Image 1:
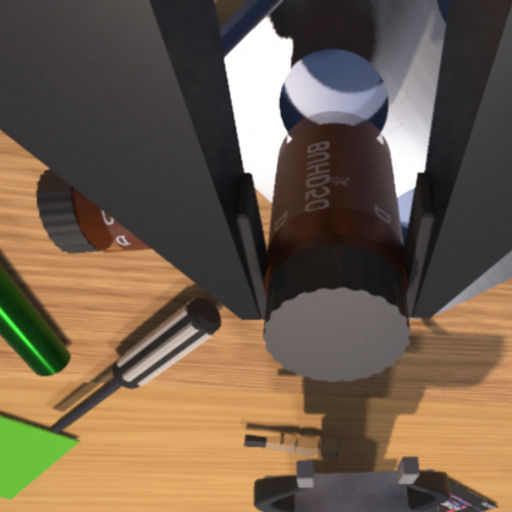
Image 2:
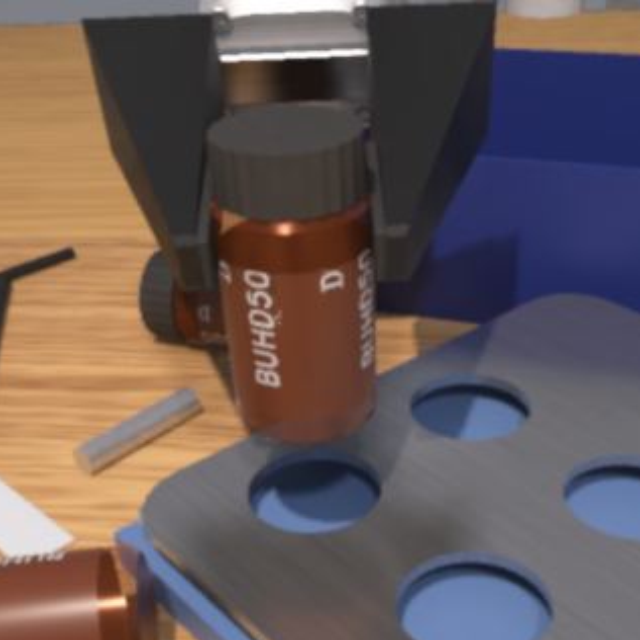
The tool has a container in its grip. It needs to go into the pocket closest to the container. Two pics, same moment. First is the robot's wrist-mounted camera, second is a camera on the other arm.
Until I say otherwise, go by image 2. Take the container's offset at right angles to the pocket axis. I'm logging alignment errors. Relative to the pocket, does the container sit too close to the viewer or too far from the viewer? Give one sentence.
It sits too close to the viewer.
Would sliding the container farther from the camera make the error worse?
No
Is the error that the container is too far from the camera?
No
